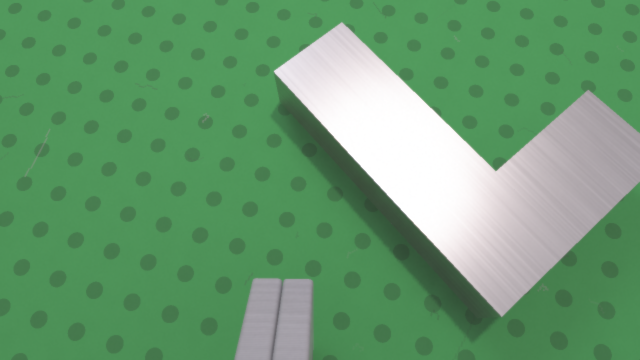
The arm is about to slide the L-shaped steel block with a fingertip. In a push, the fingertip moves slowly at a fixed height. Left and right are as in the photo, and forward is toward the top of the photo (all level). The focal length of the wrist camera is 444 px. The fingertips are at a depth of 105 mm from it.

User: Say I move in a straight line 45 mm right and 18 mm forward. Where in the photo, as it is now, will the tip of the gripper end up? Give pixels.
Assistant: [467, 235]

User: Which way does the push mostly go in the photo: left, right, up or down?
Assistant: right

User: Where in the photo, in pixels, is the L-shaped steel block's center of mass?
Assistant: [453, 167]

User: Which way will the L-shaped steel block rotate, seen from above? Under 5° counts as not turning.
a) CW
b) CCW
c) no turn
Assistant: b

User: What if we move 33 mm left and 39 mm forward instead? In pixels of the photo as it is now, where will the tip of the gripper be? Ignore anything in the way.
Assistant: [162, 157]
